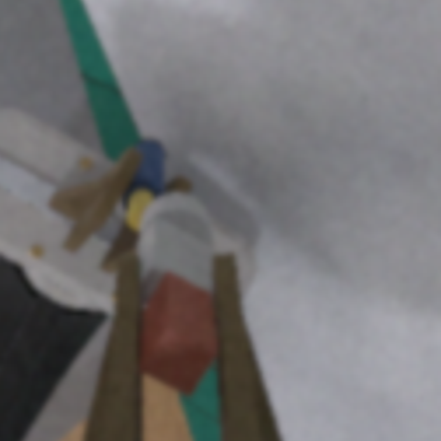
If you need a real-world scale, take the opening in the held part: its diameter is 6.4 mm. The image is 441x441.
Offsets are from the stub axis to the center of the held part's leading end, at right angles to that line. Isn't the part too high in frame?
No
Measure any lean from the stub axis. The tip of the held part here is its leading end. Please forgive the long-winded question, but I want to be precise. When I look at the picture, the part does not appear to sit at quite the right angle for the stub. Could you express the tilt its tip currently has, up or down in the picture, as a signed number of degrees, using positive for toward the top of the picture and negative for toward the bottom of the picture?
+4°
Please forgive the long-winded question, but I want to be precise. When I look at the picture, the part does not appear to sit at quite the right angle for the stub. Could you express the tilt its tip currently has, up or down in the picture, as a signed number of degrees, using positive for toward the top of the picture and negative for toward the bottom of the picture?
+4°
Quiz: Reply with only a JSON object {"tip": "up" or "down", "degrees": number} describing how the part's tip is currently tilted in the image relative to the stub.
{"tip": "up", "degrees": 4}
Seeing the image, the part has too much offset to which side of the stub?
The right
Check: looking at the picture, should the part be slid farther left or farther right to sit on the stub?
Farther left
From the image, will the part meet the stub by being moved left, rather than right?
Yes
